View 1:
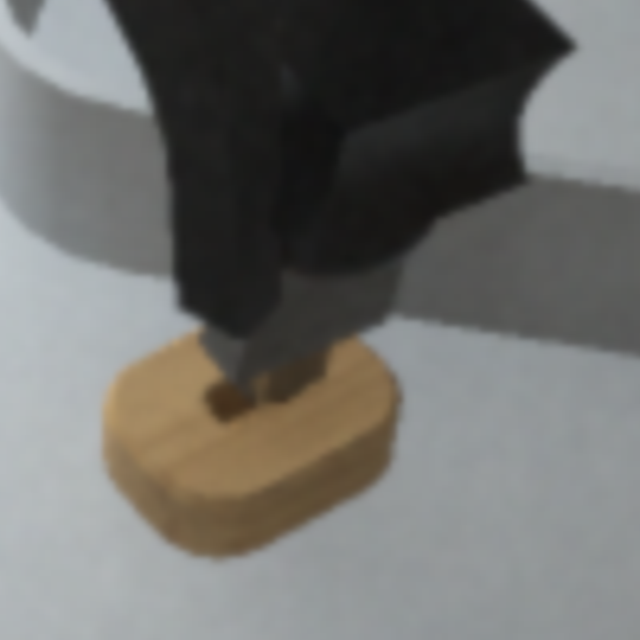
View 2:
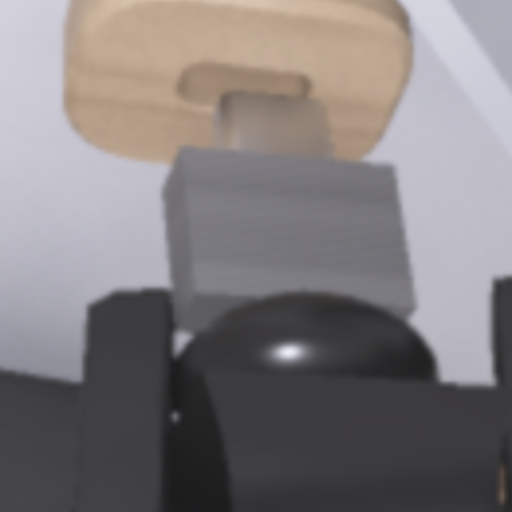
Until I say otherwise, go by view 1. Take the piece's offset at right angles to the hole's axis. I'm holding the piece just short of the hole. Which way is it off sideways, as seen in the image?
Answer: Right.

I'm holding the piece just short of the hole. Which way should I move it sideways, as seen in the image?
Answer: Left.

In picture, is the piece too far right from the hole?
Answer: Yes

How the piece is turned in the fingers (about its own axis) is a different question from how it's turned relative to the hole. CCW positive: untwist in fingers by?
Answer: +19°

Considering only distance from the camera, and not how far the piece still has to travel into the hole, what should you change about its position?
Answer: Move it closer to the camera

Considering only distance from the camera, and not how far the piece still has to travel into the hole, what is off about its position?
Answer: It is too far from the camera

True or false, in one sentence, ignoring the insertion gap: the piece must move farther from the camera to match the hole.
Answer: False, it must not move farther from the camera.

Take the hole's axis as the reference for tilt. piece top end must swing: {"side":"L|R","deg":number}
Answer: {"side":"L","deg":6}
